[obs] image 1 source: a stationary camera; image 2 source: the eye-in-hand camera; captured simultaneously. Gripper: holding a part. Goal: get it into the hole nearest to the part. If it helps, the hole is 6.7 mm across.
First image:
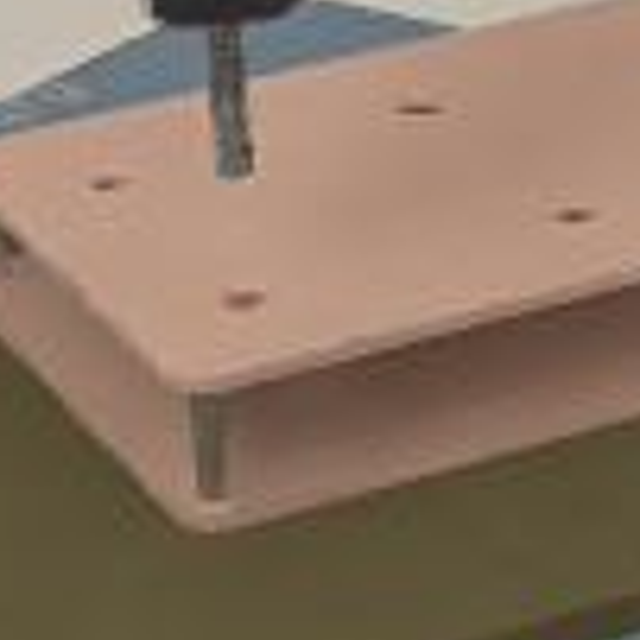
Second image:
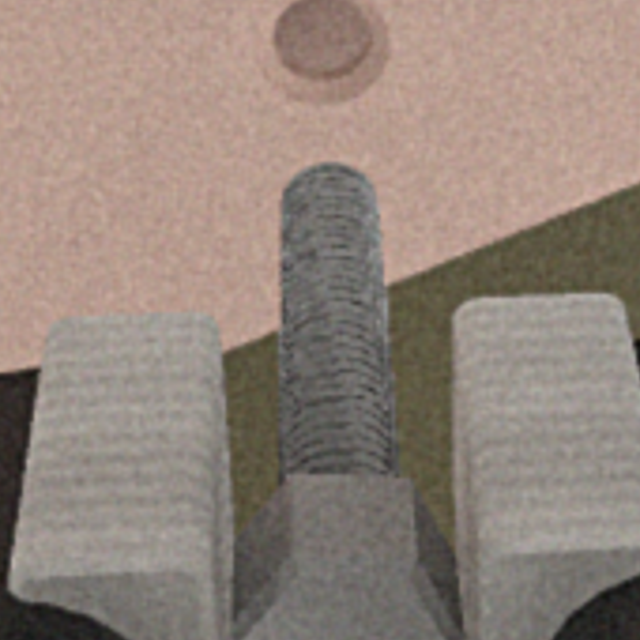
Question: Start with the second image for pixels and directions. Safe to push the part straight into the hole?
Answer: Yes. It's lined up and straight, so slide it straight in.
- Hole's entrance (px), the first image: (244, 294)
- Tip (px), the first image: (234, 172)
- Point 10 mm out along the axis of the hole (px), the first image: (239, 231)
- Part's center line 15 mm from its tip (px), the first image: (227, 76)
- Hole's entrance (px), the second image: (322, 46)
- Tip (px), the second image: (329, 202)
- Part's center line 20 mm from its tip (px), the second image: (337, 414)
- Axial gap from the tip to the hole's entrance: 19 mm
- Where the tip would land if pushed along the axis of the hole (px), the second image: (323, 47)
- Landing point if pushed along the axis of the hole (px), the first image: (244, 294)
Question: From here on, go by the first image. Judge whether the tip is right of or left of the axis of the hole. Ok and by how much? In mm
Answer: 0 mm
